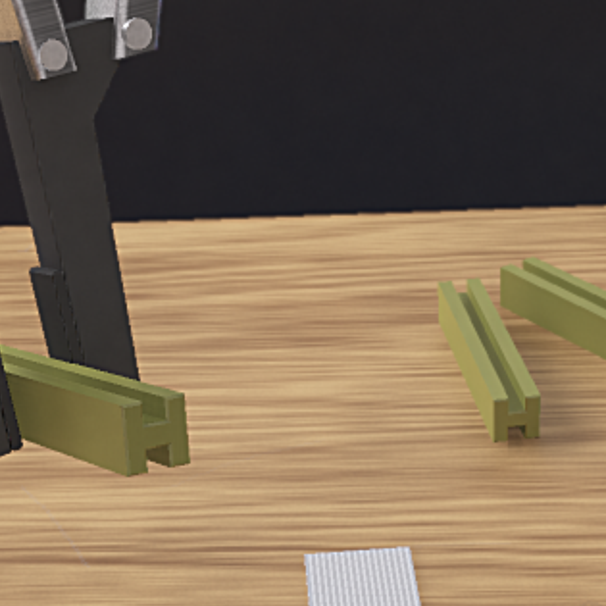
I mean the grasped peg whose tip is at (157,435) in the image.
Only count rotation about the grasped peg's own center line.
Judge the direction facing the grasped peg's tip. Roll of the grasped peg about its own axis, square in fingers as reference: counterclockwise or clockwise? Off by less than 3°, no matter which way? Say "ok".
clockwise
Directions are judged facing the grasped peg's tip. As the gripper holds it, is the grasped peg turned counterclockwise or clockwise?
clockwise
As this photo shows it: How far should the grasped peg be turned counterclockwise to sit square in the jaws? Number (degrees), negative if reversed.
8
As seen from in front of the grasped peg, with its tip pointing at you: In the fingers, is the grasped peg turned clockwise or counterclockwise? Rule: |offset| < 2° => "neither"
clockwise
